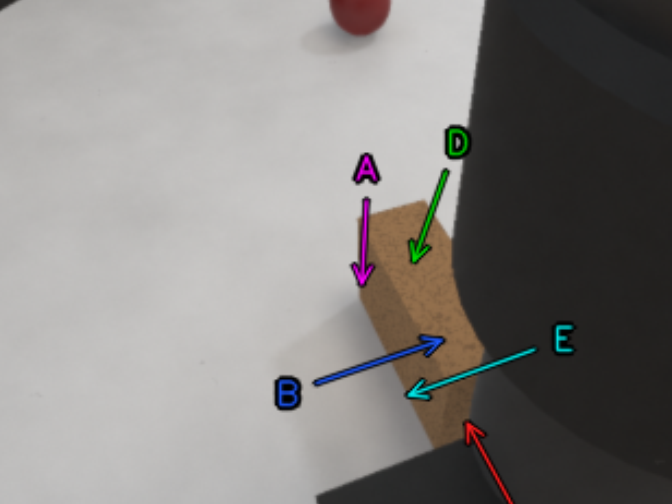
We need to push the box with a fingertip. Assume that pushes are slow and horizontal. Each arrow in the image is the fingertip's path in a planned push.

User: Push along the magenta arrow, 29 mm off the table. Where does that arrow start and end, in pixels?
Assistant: From (366, 200) to (361, 283)

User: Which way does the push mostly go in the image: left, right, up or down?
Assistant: down

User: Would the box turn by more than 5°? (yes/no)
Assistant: yes
